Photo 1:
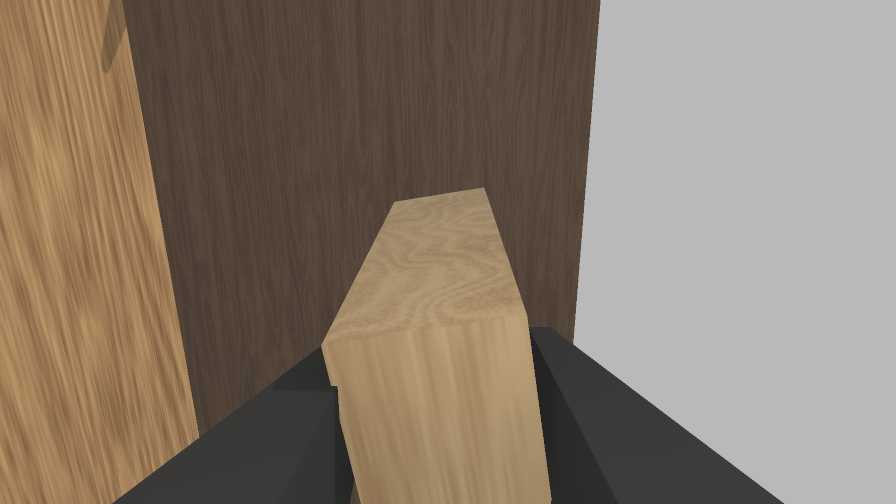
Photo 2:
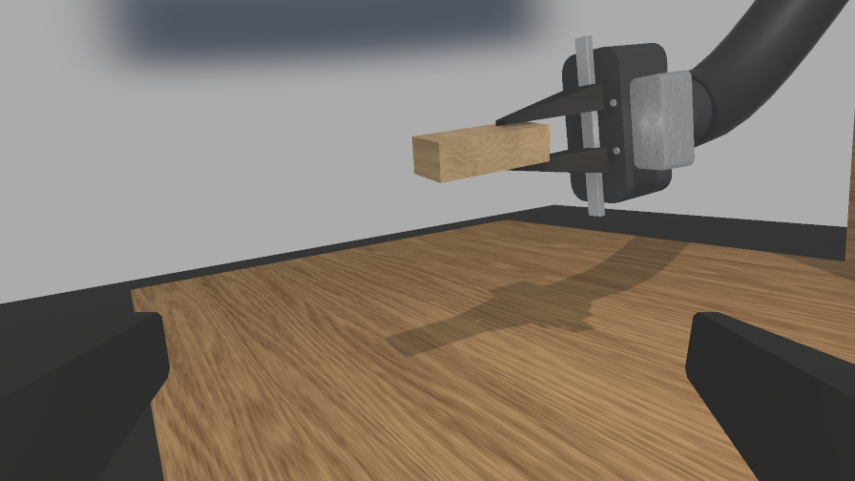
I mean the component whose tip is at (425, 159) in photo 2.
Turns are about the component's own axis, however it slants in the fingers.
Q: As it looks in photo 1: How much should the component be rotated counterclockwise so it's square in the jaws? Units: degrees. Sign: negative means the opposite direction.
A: -9
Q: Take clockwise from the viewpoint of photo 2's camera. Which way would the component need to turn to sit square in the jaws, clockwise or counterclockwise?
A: counterclockwise
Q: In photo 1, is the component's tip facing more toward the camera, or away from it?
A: away
